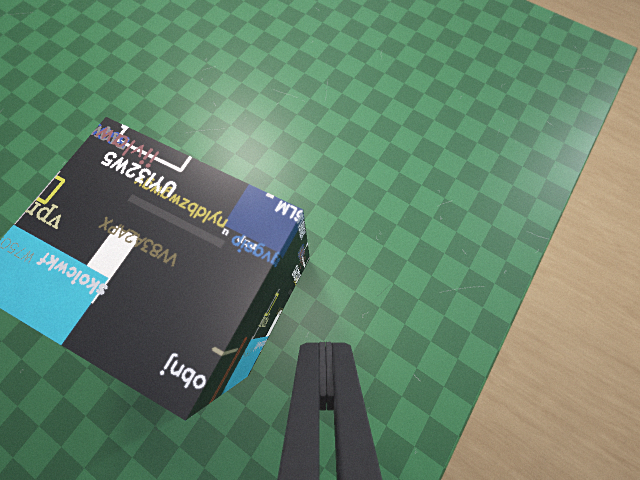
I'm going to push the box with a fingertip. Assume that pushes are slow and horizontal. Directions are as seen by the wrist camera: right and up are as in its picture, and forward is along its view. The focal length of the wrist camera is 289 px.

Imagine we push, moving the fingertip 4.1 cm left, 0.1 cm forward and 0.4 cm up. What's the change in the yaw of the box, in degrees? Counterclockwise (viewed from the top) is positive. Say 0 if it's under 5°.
-13

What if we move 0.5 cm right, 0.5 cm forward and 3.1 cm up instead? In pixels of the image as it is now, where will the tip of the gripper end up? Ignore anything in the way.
(336, 264)

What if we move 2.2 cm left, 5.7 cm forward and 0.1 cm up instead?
(286, 310)

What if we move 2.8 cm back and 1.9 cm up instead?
(327, 318)

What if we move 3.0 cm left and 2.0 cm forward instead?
(256, 332)

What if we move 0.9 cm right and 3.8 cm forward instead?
(341, 320)

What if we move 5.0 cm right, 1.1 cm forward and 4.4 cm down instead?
(443, 443)

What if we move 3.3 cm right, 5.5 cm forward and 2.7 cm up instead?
(382, 264)
